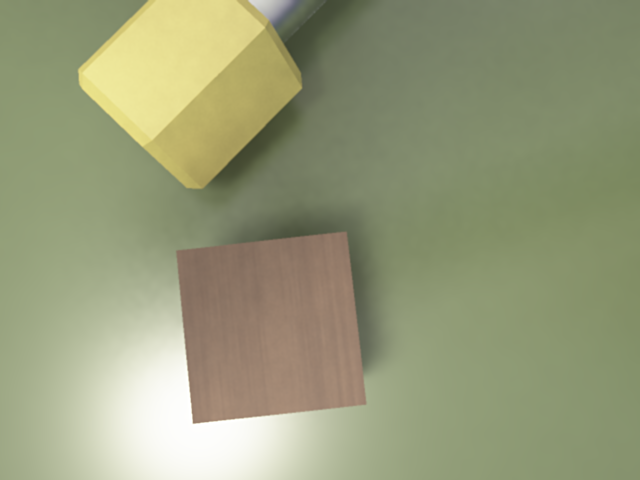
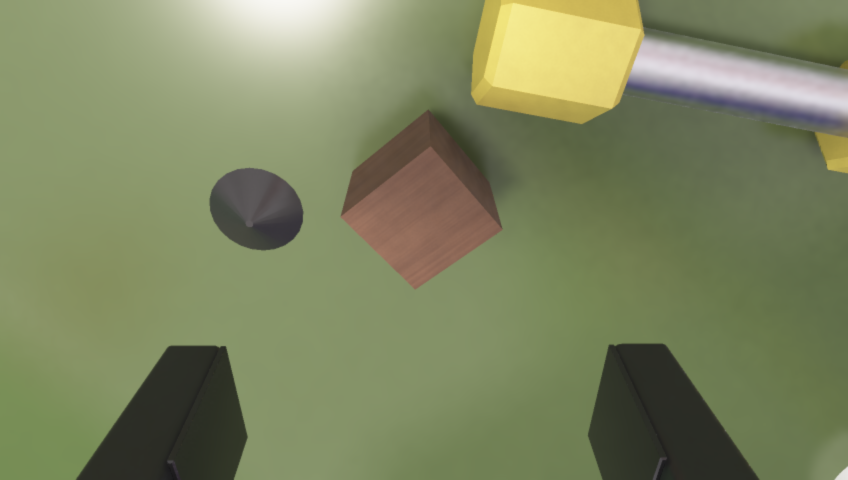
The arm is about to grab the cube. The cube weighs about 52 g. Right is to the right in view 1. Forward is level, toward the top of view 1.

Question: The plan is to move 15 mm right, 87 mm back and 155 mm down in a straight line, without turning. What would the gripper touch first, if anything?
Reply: The cube
